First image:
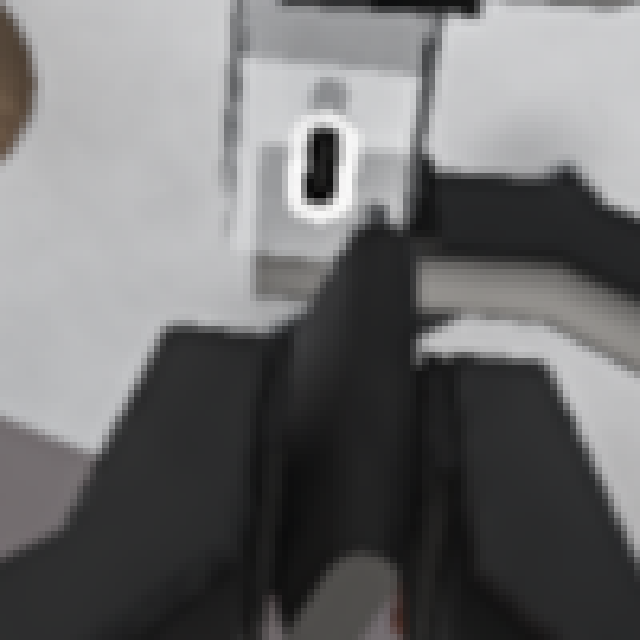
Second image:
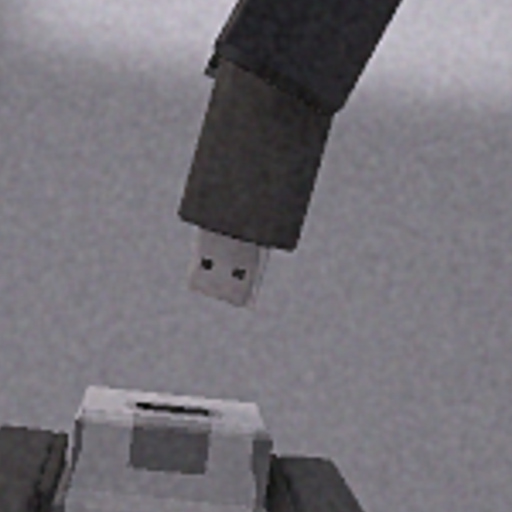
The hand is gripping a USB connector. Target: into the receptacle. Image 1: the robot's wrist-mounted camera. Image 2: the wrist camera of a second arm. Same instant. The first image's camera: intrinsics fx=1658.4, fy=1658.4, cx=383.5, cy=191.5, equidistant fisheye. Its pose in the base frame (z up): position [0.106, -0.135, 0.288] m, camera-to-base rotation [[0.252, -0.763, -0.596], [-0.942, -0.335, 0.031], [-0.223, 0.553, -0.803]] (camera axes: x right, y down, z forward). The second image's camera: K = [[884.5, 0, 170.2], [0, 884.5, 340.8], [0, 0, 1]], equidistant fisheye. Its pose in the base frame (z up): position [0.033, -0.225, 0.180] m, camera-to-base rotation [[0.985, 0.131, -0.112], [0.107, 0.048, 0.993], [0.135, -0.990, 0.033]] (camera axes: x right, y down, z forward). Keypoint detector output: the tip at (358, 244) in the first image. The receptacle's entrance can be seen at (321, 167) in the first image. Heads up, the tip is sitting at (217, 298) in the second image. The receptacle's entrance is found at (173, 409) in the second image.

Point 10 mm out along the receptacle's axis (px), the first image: (314, 241)
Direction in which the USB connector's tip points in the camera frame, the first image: [0.01, -0.48, 0.88]
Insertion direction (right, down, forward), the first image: [0.03, -0.61, 0.79]
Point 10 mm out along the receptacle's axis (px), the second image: (184, 322)
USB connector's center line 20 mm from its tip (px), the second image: (268, 119)
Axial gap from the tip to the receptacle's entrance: 13 mm
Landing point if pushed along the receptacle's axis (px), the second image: (202, 420)
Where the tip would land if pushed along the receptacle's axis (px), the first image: (365, 141)

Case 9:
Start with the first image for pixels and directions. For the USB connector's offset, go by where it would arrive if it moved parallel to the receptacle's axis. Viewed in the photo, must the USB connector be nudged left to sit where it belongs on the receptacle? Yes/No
Yes

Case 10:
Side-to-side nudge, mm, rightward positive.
-3 mm

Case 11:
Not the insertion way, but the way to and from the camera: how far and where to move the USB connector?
3 mm farther from the camera

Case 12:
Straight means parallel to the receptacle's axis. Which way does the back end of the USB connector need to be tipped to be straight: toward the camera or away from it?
The back end needs to be tipped away from the camera.

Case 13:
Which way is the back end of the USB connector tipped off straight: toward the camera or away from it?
The back end is tipped toward the camera.

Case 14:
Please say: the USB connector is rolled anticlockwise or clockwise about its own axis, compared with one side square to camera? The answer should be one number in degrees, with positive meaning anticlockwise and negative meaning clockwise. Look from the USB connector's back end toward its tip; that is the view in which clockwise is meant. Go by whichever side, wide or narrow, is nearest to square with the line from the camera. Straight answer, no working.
-24

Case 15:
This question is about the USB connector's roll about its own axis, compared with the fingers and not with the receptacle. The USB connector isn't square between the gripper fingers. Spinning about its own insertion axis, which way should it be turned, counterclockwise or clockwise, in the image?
counterclockwise

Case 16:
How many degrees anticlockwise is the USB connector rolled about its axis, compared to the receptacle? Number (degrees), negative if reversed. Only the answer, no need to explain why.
-20

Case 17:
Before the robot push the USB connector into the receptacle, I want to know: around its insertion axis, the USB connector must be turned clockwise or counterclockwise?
Counterclockwise

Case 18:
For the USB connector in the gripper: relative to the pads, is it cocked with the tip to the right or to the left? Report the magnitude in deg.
0°

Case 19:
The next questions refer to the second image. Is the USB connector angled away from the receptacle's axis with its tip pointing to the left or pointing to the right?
Left
